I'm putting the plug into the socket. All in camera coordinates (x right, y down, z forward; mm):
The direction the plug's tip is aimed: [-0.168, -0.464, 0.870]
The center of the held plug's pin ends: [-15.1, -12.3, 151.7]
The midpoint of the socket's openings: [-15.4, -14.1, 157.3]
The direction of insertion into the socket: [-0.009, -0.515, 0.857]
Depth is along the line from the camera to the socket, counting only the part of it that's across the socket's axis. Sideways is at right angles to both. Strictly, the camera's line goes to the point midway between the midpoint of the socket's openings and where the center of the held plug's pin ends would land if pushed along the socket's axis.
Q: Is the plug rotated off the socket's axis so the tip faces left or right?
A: left

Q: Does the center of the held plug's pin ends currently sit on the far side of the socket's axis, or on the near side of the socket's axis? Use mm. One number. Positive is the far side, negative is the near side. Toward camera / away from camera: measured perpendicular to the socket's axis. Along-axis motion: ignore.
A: -1.4

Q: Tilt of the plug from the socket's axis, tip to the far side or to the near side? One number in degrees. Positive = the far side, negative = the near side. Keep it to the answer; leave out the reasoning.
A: 4.7
